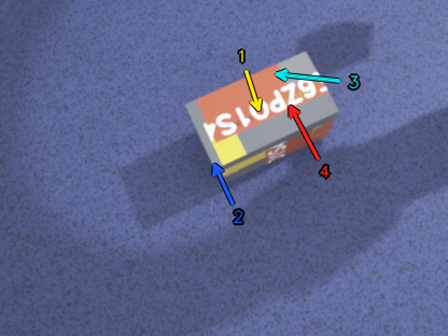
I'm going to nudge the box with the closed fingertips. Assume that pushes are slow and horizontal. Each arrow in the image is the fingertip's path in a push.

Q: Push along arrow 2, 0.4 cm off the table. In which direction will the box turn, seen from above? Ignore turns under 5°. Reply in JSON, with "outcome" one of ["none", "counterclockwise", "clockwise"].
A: {"outcome": "clockwise"}

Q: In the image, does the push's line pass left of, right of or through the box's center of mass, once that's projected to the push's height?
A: Left of it

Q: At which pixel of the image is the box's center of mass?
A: (262, 121)

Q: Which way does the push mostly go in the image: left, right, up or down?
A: up
